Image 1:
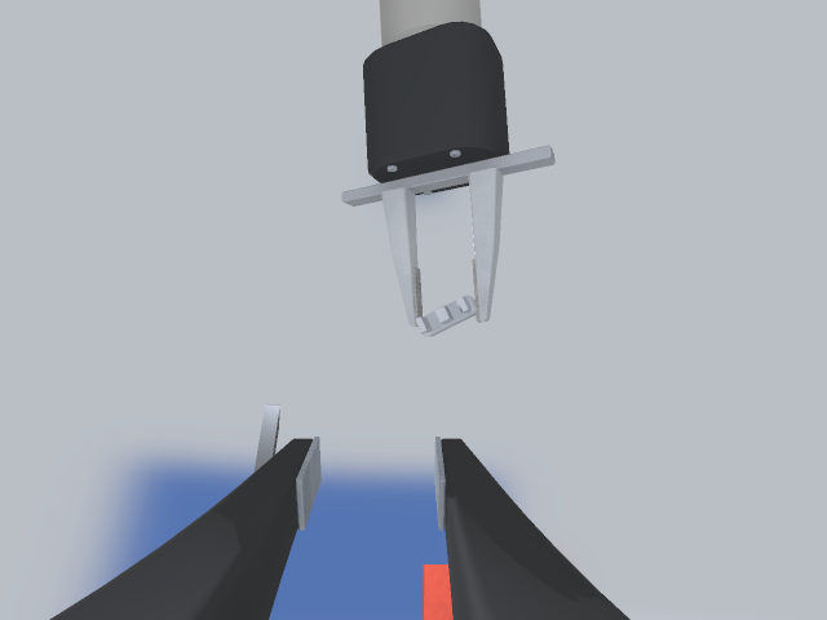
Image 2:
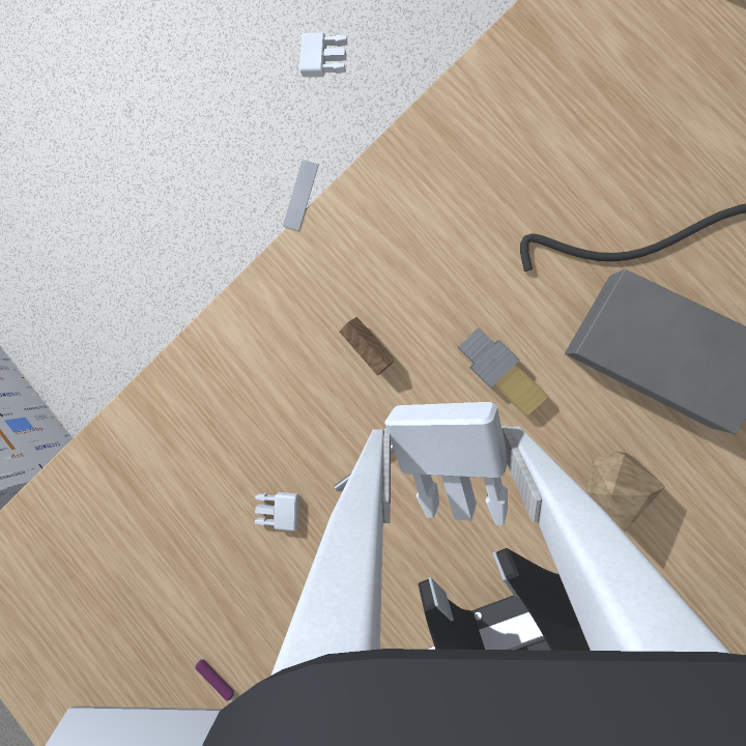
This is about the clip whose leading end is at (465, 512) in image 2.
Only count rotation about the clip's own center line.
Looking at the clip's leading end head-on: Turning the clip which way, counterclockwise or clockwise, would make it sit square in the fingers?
Clockwise
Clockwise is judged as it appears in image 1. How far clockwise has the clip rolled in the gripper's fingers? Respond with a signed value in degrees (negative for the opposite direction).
-22
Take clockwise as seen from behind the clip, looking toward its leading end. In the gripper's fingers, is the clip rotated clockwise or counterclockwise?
Clockwise
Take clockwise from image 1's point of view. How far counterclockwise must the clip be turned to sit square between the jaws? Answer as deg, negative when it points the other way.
-22
